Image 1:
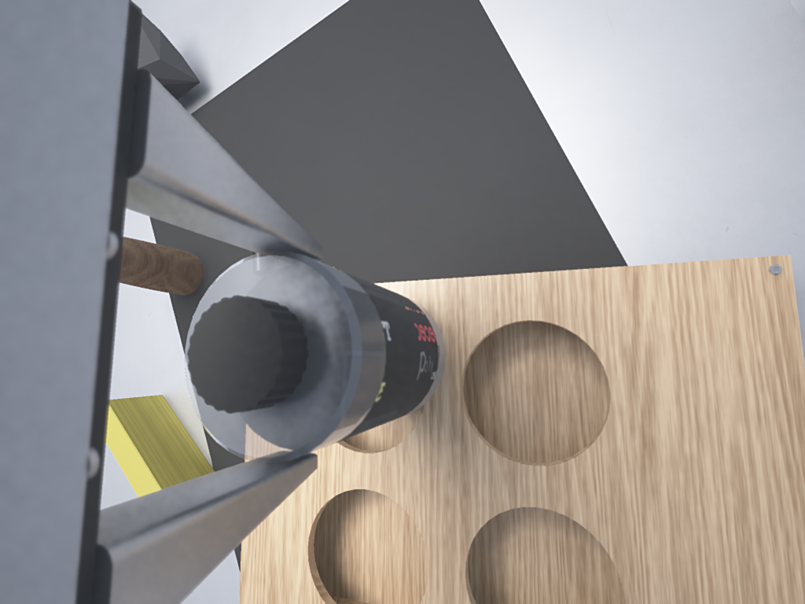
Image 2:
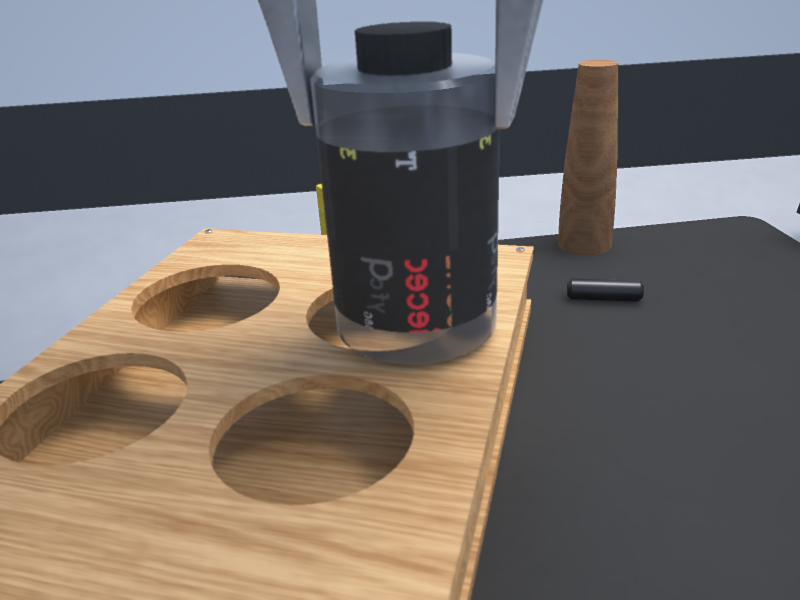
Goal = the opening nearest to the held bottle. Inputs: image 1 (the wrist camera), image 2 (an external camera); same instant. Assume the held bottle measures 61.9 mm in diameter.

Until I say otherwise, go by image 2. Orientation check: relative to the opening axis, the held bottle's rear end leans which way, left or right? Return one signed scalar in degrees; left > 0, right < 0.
0

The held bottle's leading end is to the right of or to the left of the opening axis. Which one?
right

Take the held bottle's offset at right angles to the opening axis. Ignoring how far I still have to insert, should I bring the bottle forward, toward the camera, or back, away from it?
I should bring it back.

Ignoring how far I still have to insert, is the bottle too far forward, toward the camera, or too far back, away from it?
It's too far forward.
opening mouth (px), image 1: (365, 388)
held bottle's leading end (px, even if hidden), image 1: (385, 355)
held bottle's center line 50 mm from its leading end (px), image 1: (338, 354)
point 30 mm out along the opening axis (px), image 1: (337, 392)
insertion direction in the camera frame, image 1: [0.33, 0.12, 0.93]
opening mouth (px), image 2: (383, 309)
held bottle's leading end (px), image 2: (416, 324)
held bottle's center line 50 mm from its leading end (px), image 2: (410, 202)
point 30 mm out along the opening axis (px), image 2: (379, 242)
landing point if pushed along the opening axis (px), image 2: (416, 327)
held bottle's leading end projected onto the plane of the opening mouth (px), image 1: (386, 355)
